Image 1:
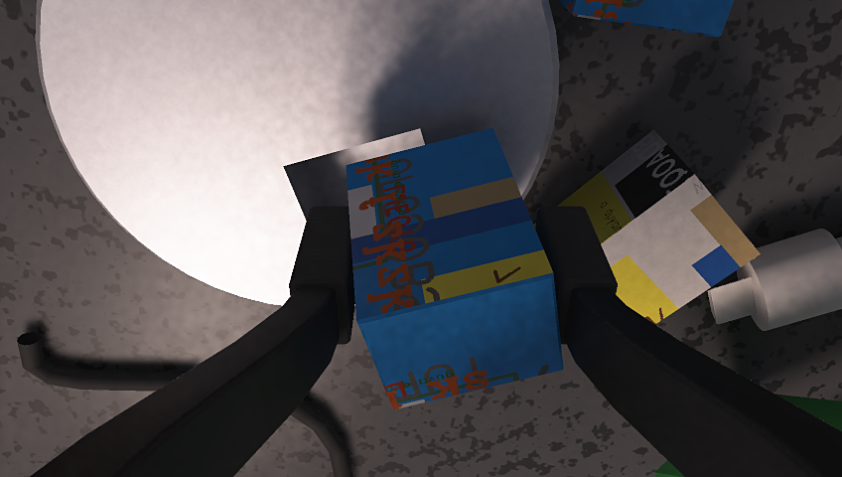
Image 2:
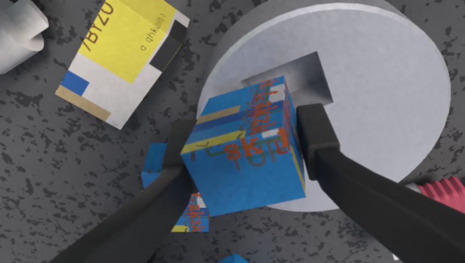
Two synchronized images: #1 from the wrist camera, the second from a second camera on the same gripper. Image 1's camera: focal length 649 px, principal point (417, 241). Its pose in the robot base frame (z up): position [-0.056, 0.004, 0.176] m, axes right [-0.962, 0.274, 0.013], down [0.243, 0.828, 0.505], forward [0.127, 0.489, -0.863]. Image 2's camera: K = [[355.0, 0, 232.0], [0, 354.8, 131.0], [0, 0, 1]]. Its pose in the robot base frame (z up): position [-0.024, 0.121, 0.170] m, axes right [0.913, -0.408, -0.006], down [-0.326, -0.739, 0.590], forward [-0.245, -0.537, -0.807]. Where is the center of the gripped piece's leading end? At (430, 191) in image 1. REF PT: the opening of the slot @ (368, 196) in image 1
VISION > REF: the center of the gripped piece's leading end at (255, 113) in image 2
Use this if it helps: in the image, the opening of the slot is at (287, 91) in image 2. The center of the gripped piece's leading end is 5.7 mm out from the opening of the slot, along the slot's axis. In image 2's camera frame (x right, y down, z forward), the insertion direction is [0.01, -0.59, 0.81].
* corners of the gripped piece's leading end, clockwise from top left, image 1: (348, 165), (490, 129), (504, 215), (377, 246)
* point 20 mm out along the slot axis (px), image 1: (362, 248)
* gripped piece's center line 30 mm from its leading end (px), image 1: (457, 305)
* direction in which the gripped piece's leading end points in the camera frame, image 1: [-0.12, -0.64, 0.76]
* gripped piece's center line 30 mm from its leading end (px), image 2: (246, 159)
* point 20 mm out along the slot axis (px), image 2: (295, 124)
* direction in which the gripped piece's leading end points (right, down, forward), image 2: [0.14, -0.46, 0.88]
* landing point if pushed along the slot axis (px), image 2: (254, 105)
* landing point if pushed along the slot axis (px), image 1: (429, 178)
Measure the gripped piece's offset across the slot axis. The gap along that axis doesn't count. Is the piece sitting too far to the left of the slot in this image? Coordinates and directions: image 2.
Yes
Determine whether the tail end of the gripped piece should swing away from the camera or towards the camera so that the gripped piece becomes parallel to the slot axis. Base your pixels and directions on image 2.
away
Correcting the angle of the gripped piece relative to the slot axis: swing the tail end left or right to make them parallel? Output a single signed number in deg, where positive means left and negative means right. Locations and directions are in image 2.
-6
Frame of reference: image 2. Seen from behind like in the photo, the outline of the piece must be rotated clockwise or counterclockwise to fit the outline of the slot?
counterclockwise
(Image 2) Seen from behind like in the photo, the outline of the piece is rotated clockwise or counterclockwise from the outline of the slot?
clockwise
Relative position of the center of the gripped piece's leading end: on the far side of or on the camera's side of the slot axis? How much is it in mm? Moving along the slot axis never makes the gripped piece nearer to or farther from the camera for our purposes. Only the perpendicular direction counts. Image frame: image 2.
far side, 3.1 mm
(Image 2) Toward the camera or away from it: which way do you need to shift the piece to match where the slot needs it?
Toward
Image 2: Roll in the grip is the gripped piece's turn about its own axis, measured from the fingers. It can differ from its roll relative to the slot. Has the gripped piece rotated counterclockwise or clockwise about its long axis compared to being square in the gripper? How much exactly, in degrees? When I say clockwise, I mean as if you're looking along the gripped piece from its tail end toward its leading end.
counterclockwise, 12°
